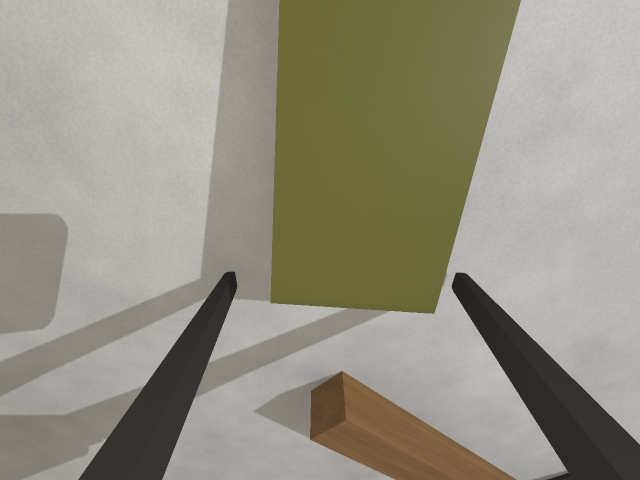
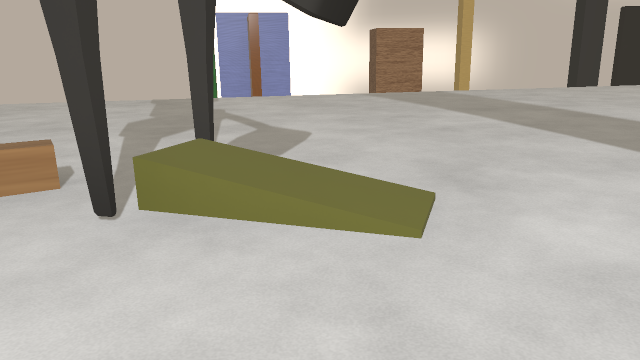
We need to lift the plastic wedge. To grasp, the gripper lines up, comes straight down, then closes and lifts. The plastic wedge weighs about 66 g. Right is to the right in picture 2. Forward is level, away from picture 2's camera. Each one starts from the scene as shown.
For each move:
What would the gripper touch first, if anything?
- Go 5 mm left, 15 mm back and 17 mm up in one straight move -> Nothing
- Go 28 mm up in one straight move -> Nothing
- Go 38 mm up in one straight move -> Nothing
